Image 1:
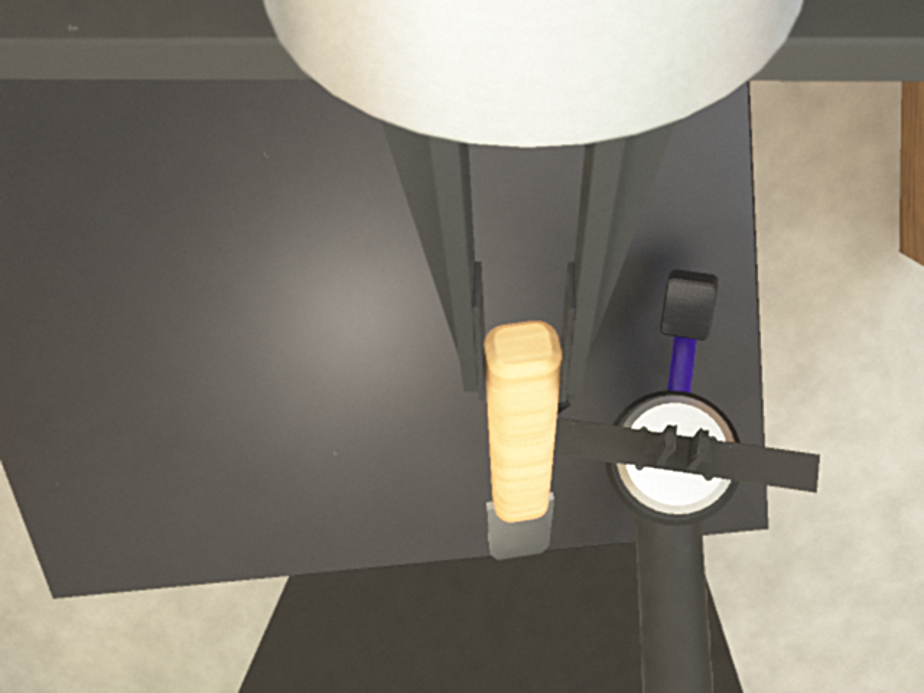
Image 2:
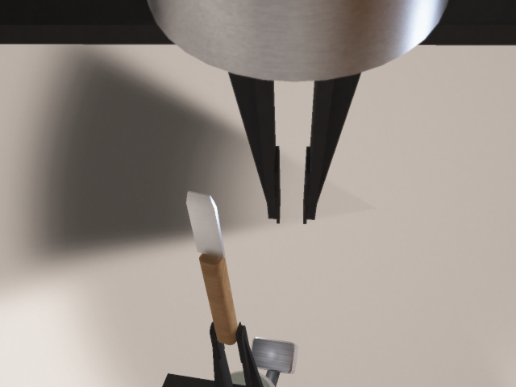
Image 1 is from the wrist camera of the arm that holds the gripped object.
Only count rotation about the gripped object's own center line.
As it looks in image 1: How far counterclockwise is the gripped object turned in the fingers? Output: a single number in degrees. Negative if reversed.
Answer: 11

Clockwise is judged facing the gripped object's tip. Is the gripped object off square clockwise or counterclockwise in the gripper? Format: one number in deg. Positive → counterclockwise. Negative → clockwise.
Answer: -11

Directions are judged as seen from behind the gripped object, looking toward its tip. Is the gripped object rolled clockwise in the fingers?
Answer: No
